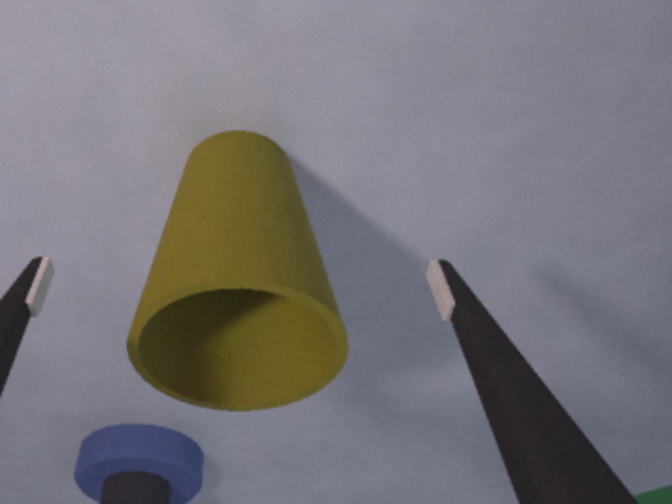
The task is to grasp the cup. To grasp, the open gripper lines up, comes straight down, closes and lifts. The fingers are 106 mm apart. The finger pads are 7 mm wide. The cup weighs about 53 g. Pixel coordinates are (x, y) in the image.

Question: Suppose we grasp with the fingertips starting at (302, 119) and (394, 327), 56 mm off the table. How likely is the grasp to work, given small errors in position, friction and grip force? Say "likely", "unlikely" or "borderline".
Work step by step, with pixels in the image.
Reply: Way in: clear.
Between the pads: nothing. They close 6 mm to the side of it.
Answer: unlikely
